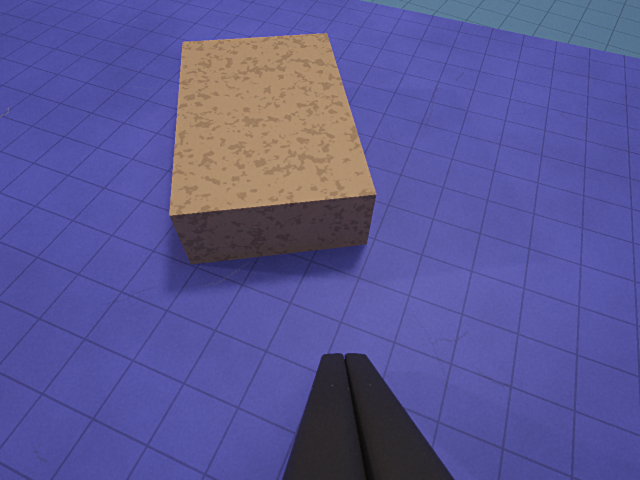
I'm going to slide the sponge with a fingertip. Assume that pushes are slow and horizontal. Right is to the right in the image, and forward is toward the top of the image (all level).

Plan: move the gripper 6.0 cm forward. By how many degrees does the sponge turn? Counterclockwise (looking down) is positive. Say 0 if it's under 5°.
6
